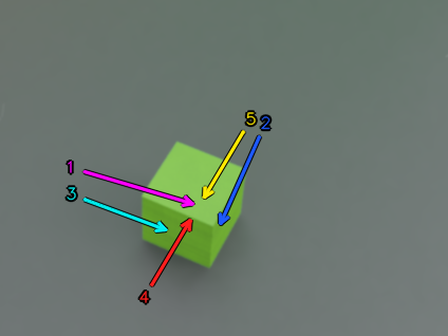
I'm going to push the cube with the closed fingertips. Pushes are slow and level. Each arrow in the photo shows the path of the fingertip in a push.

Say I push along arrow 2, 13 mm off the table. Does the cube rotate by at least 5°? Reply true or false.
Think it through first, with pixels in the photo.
The push goes from (259, 136) to (220, 223).
In the photo, it goes mostly down.
The center of mass is at (193, 204). Projected to the push's height, it's at (192, 210).
The push's line passes right of the center of mass.
Pushing down, right of the center of mass, turns it clockwise.
Answer: true
